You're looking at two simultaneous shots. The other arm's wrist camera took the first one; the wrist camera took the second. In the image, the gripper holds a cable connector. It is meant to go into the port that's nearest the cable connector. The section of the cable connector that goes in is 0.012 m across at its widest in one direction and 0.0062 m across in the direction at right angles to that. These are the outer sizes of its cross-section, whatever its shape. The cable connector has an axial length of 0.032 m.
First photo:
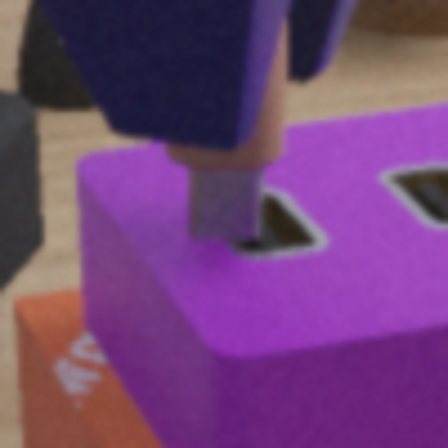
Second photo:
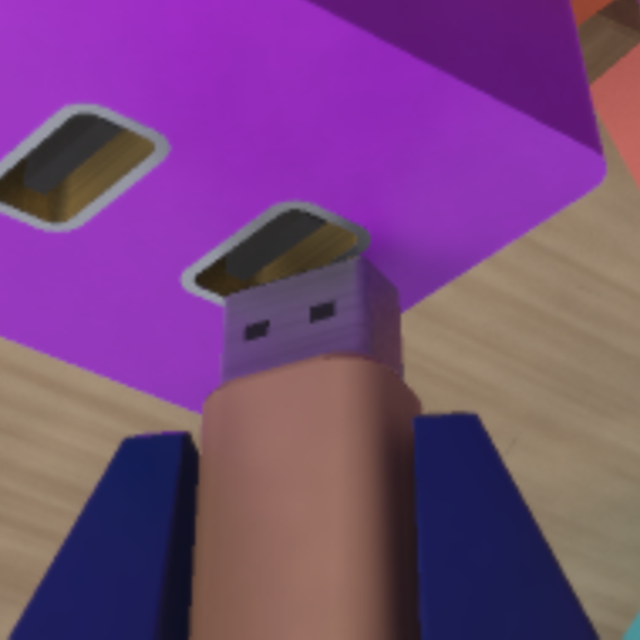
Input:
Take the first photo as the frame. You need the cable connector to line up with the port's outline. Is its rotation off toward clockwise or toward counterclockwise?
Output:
It's off toward clockwise.
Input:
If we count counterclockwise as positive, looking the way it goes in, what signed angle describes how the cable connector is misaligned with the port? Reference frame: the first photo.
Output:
-22°
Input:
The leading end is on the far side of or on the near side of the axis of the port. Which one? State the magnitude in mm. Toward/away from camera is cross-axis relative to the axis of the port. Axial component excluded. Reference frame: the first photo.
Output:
1.2 mm to the near side
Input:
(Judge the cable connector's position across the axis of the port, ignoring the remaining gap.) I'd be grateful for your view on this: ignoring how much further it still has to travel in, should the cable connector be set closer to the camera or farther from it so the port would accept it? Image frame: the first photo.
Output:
farther
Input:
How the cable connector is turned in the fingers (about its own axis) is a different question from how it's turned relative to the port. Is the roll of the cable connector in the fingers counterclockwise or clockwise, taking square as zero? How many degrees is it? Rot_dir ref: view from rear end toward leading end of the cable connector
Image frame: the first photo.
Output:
20° counterclockwise
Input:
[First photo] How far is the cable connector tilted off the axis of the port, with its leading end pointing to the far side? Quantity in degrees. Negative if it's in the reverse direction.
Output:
-1
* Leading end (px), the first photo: (226, 214)
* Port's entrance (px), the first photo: (261, 223)
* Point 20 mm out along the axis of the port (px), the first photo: (260, 5)
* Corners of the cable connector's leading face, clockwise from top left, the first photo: (195, 188), (264, 189), (260, 242), (187, 241)
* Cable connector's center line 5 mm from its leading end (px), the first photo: (226, 161)
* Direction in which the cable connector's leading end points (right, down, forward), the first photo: [0.01, 0.88, 0.48]
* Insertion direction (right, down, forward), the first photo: [0.01, 0.87, 0.50]
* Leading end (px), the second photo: (311, 294)
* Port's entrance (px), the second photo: (274, 259)
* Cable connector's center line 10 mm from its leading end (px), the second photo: (312, 452)
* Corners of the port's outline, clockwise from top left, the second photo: (186, 281), (292, 203), (365, 237), (258, 311)
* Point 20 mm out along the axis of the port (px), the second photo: (275, 599)
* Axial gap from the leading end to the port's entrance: 1.4 mm
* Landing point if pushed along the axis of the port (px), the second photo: (310, 274)
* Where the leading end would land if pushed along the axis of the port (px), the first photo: (226, 229)
